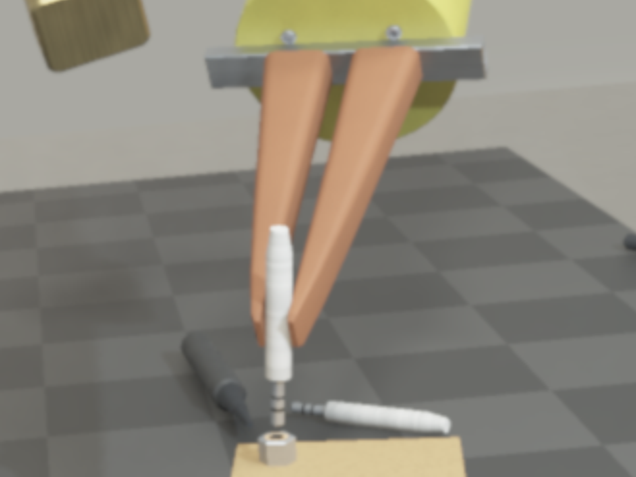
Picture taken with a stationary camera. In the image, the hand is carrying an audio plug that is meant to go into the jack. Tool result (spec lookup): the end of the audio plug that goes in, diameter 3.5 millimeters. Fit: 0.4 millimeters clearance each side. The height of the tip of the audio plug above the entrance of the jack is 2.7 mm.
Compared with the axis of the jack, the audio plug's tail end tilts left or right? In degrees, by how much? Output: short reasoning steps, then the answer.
Tip at (277, 424)
50 mm back along its center line: (279, 249)
If it were straight, that would be at (265, 247)
The difference has a component of 13.6 px right
At about 3.71 px/mm, that's 13.6 / 3.71 = 3.7 mm
Its tail end leans asin(3.7 / 50) = 4° that way, so its tip points left
=> Right, 4°
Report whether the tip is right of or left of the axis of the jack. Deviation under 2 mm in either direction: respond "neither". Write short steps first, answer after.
Tip at (277, 424), jack at (276, 437)
Gap along the axis ≈ 2.7 mm
Pushed straight in, it lands at (278, 433)
Its miss has a component of 2.3 px right
Scale that way ≈ 3.65 px/mm
Offset = 2.3 / 3.65 = 0.6 mm
=> neither
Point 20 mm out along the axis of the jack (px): (271, 366)
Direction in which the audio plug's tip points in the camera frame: [0.02, 0.98, 0.21]
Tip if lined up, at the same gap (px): (275, 427)
